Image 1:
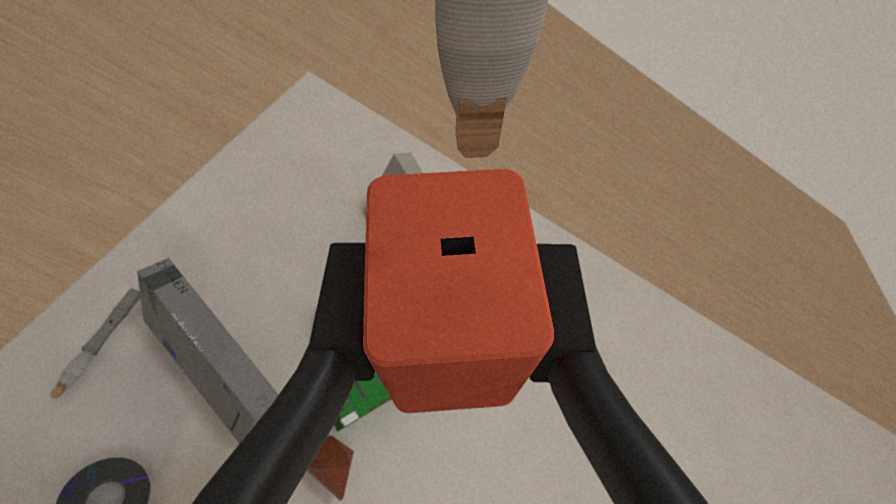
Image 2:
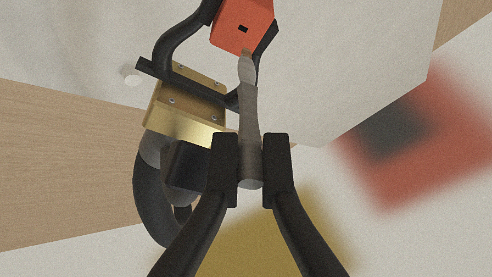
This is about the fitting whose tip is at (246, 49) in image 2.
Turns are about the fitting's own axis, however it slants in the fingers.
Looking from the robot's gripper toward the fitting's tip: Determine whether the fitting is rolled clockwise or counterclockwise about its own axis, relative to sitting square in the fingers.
Clockwise
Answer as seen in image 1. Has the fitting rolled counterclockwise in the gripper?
No
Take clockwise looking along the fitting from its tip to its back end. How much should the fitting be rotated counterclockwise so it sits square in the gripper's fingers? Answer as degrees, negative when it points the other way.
-27
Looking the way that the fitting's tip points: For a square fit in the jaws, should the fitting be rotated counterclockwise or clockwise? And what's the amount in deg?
27° counterclockwise
